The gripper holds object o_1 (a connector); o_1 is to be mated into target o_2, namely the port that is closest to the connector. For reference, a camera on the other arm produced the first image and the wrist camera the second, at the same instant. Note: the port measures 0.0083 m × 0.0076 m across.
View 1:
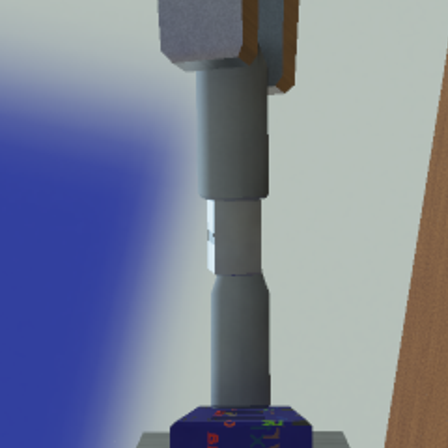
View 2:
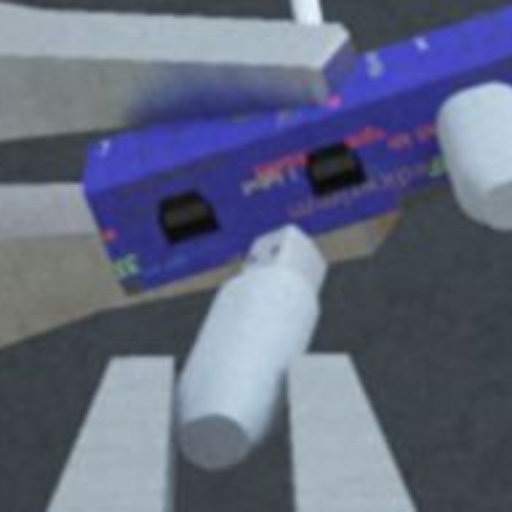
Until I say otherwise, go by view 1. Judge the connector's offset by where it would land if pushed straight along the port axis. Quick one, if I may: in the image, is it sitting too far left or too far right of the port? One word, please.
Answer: left
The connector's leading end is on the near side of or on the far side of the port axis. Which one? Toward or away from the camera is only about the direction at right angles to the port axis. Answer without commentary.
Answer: Near side
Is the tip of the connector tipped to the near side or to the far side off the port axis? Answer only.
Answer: Far side
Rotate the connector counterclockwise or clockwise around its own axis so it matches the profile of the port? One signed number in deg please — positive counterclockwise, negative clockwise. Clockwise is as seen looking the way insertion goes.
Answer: -12
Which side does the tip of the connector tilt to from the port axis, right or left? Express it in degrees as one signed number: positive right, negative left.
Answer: 1
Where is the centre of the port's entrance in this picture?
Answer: (239, 412)
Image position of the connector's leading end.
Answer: (233, 271)
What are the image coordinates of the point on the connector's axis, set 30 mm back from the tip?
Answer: (231, 83)
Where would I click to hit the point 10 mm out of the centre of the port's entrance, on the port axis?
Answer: (239, 349)
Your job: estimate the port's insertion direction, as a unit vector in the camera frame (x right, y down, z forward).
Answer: [0.01, 0.97, -0.23]
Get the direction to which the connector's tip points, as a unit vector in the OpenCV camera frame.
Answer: [0.01, 1.00, 0.04]
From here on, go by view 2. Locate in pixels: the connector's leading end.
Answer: (288, 253)
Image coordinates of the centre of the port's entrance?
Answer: (333, 168)
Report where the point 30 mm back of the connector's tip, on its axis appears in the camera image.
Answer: (232, 393)
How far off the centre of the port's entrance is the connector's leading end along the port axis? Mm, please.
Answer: 22 mm
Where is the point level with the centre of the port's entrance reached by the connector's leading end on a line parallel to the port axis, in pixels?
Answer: (282, 180)
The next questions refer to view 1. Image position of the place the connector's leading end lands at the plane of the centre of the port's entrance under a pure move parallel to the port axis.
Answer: (234, 414)
